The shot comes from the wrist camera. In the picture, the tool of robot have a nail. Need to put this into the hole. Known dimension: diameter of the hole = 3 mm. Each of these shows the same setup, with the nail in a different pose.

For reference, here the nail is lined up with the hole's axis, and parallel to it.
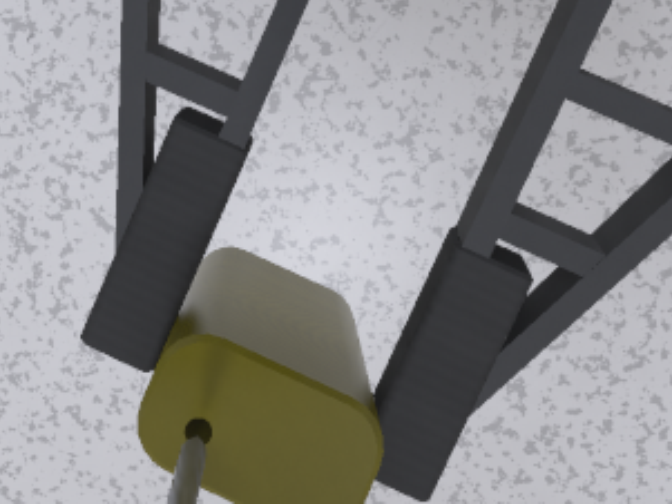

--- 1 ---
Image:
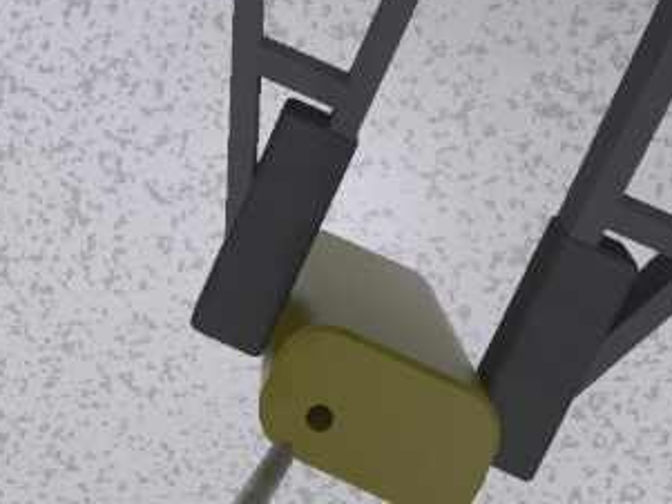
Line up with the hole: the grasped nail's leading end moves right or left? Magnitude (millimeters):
3.3 mm right
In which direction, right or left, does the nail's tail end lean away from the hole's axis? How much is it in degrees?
13° left
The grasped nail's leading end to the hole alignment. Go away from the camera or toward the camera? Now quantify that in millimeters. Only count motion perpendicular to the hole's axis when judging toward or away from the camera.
0.1 mm toward
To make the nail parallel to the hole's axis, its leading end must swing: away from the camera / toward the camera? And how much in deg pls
3° toward
